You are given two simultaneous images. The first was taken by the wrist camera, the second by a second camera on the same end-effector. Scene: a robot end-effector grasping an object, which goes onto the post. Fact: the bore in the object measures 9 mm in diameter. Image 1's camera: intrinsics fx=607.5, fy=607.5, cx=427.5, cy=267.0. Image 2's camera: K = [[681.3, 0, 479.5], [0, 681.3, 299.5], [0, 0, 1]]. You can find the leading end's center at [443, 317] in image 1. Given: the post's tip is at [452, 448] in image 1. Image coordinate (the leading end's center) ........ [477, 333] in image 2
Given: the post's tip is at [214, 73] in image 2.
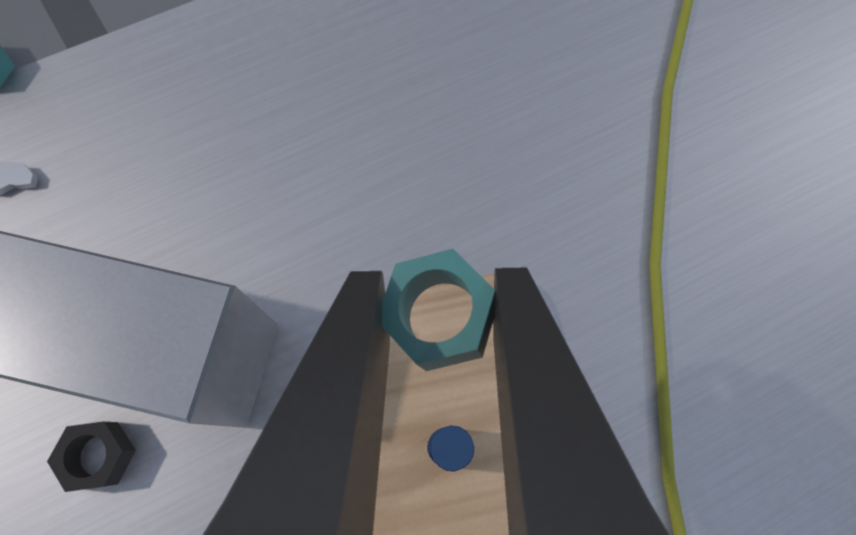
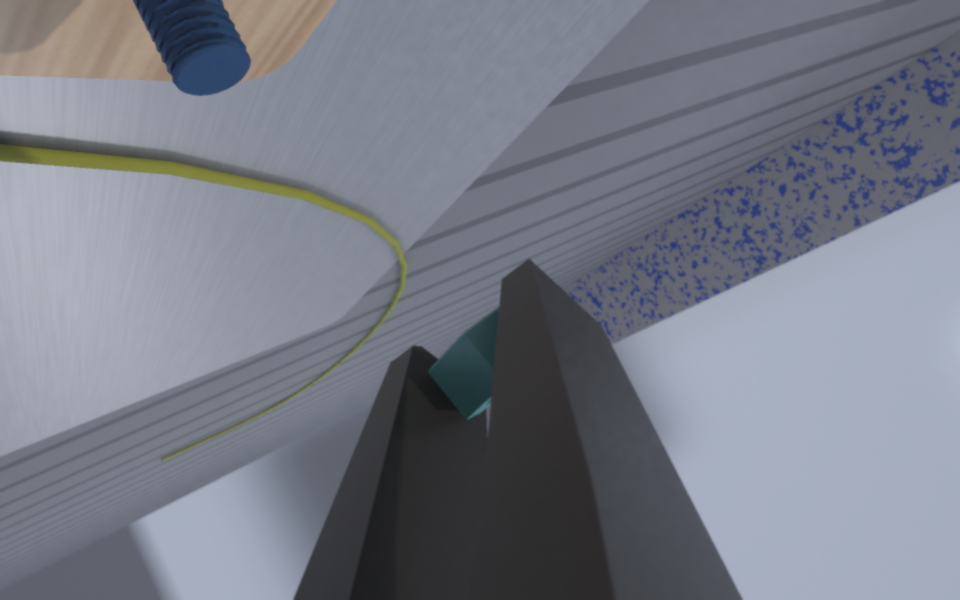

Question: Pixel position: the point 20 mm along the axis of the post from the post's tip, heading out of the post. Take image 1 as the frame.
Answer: [462, 450]
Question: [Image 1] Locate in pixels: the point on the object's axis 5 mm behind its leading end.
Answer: [437, 308]
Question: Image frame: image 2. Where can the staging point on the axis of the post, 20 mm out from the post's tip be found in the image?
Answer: [304, 249]
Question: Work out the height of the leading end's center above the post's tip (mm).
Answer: 34.1
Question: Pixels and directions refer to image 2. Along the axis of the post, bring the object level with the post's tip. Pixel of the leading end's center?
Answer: [342, 80]
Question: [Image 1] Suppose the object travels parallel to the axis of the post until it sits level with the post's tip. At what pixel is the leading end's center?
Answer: [433, 353]
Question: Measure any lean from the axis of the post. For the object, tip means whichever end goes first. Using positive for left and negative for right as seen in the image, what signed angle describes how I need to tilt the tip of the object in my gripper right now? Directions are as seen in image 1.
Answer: 12.5°
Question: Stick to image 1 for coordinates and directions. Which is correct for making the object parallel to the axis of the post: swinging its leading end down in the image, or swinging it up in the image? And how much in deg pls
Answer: 1.2 deg up
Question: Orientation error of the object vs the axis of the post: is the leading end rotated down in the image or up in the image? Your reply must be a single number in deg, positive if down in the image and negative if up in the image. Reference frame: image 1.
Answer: 1.2
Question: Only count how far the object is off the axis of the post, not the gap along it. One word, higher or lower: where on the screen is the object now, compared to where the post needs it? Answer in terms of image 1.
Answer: higher
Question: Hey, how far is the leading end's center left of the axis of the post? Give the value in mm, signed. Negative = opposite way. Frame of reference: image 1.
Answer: 3.4
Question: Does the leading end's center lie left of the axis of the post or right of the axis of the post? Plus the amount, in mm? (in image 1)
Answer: 3.4 mm left
